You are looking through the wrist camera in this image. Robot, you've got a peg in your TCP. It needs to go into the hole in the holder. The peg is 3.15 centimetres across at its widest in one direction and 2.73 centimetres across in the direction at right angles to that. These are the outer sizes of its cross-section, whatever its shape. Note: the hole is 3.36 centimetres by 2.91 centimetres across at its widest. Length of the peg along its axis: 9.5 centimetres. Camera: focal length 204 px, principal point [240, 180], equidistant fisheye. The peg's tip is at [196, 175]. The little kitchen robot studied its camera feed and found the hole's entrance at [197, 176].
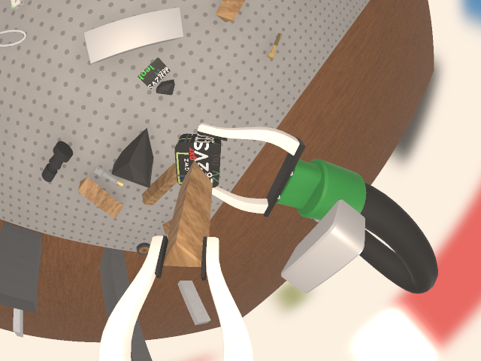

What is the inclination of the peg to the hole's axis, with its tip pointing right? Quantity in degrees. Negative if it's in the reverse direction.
0
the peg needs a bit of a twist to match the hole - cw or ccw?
cw
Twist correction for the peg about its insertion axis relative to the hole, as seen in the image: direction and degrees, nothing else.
clockwise 4°
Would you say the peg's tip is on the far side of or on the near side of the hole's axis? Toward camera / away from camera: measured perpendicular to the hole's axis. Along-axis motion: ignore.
near side
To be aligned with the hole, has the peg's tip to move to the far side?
yes
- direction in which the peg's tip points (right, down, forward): [-0.07, -0.57, 0.82]
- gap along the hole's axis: 9.9 mm
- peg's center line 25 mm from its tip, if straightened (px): [192, 191]
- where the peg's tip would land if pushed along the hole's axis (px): [197, 170]
